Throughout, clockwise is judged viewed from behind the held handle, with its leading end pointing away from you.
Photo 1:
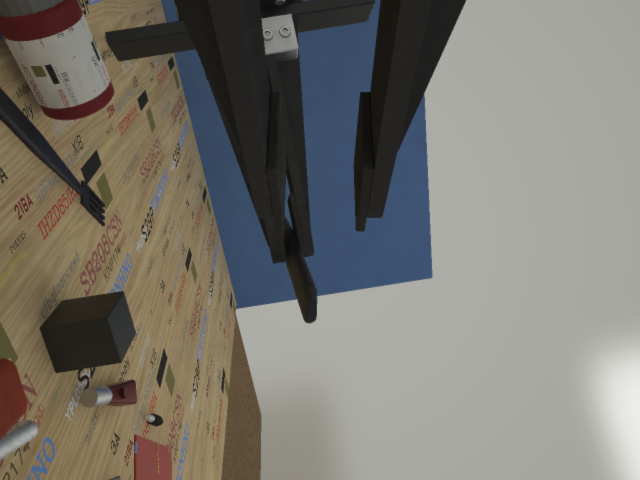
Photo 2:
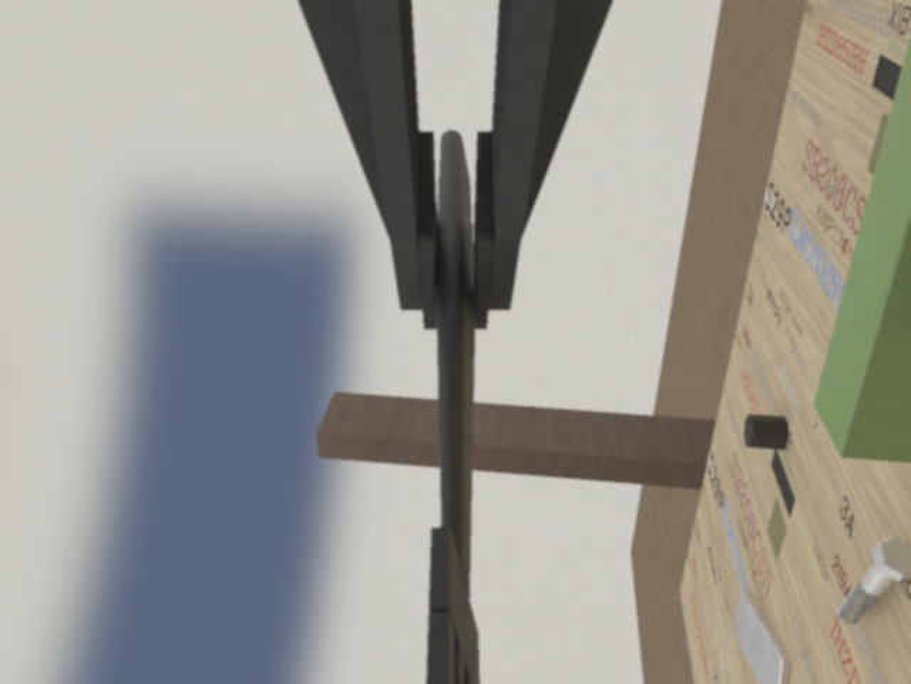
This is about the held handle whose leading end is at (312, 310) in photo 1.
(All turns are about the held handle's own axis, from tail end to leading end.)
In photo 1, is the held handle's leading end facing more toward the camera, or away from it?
toward
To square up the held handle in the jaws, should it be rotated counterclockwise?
no
